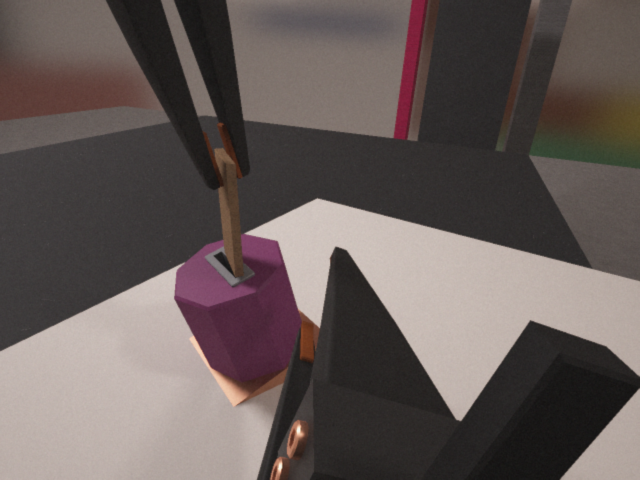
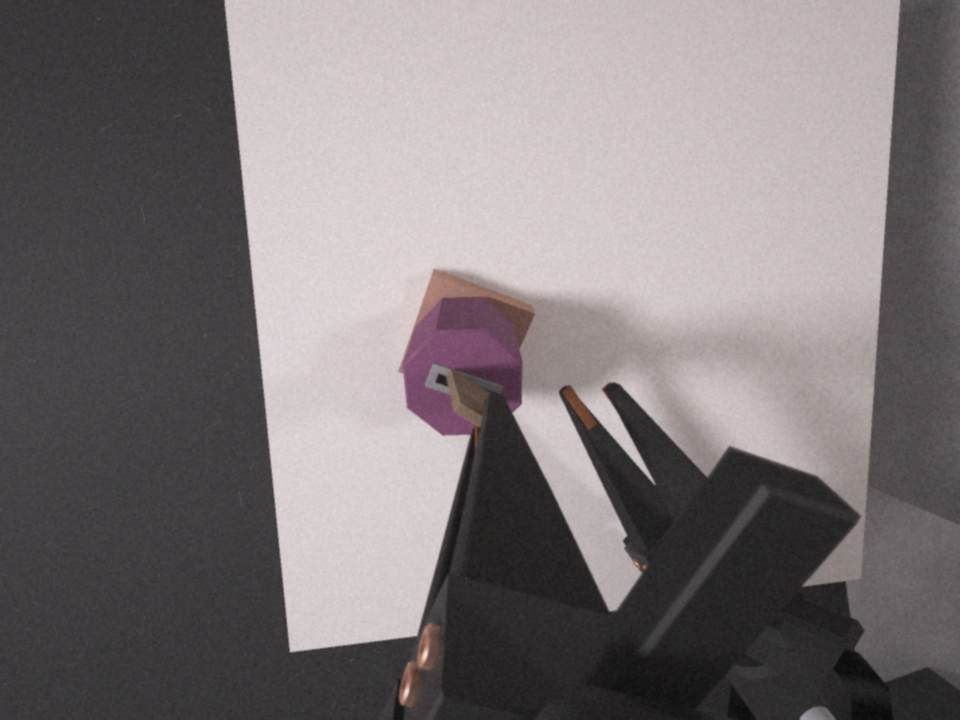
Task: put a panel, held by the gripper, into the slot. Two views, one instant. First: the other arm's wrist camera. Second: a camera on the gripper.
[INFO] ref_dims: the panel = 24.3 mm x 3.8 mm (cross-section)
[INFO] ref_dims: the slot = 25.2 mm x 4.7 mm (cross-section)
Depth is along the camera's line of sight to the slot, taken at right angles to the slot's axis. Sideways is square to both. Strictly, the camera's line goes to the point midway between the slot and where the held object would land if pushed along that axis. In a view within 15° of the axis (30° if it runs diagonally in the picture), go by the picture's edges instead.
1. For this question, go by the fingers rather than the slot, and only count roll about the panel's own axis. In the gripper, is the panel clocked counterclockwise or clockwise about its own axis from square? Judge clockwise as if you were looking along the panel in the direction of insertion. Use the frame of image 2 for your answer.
Clockwise

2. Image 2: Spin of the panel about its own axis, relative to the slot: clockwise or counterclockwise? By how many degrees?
13° clockwise

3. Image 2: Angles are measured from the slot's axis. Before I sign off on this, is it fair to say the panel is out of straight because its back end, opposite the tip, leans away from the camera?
No

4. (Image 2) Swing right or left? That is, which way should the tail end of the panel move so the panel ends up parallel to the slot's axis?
Left

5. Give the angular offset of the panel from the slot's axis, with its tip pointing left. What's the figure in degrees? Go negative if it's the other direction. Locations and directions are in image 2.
6
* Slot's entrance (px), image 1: (228, 264)
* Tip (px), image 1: (233, 263)
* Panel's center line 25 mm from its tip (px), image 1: (229, 214)
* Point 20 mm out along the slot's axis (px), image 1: (214, 229)
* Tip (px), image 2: (472, 386)
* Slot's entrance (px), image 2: (464, 387)
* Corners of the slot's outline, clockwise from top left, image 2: (438, 373), (493, 391), (489, 400), (434, 382)
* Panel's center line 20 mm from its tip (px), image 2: (477, 399)
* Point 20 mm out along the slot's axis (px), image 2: (463, 409)
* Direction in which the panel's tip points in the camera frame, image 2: [-0.13, -0.17, 0.98]
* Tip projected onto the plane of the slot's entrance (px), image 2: (472, 385)
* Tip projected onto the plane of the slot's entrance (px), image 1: (234, 265)

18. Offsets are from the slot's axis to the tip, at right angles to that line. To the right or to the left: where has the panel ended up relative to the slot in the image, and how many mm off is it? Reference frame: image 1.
To the right, 2 mm

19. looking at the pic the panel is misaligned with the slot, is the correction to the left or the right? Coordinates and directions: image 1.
to the left

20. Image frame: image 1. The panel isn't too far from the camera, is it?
No, it isn't.

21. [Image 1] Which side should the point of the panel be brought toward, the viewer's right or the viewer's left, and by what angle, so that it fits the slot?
The viewer's right, 14°
